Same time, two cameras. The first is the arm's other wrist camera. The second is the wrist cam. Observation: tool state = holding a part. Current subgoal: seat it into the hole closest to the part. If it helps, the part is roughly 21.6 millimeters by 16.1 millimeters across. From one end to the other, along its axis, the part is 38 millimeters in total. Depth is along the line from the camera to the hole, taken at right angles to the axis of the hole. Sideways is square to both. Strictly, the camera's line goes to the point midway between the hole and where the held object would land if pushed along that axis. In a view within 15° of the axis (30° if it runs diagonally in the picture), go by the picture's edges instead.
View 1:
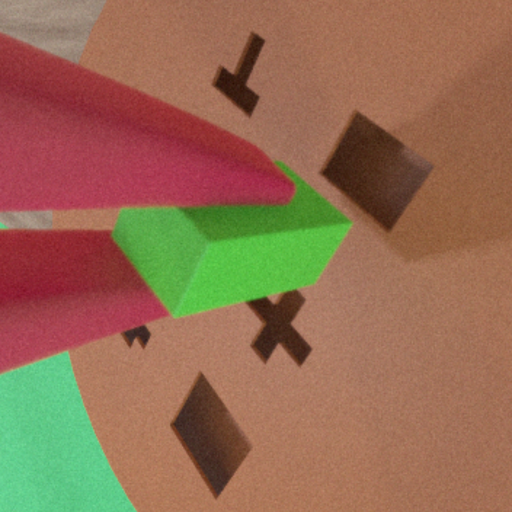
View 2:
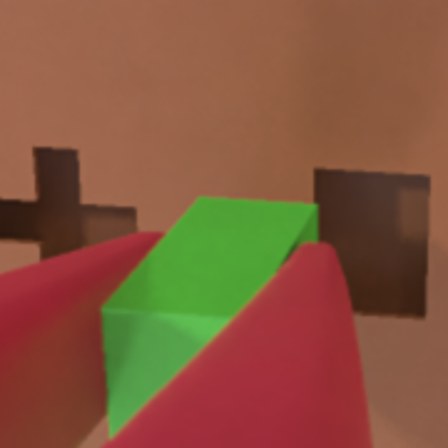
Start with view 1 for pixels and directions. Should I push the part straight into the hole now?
No. Move the part 0.0102 m up in the image and 0.0080 m towards the camera. Then slide it straight in.

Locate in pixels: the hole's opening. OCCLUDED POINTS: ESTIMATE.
(371, 170)

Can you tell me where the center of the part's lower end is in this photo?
(298, 221)

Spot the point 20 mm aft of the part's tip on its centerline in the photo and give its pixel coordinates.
(230, 229)

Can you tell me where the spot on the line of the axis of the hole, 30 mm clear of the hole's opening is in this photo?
(276, 169)

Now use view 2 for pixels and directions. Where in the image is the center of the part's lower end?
(260, 273)

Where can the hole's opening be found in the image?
(370, 245)

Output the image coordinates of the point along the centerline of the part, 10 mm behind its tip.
(241, 303)

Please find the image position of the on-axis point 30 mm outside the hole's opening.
(332, 322)

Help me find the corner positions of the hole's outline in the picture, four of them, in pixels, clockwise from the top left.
(314, 167), (430, 175), (426, 320), (313, 312)

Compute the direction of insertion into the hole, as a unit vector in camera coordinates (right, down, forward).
[0.09, -0.31, 0.95]

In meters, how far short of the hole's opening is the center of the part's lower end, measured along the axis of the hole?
0.0151 m

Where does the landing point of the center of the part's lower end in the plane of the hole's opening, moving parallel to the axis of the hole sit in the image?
(284, 239)

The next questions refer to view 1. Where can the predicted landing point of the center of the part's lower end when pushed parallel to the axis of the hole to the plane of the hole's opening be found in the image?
(341, 217)

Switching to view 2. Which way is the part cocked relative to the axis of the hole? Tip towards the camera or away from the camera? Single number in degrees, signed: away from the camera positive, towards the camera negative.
-2
